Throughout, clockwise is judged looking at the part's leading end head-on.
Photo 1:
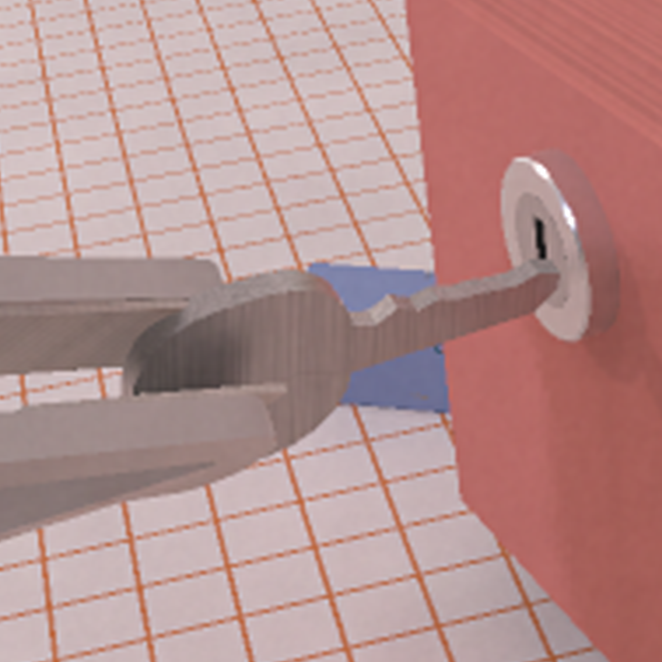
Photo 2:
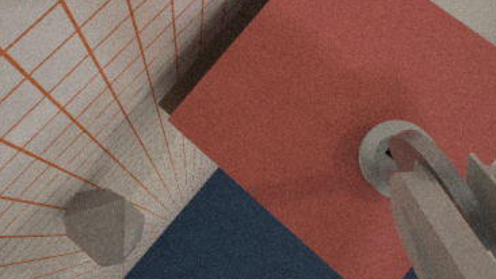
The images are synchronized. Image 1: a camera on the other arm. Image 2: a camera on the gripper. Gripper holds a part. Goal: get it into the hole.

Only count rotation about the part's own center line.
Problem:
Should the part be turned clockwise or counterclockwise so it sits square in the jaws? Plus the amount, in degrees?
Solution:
24° counterclockwise
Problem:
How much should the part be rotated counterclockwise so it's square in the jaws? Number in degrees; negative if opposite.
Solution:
24
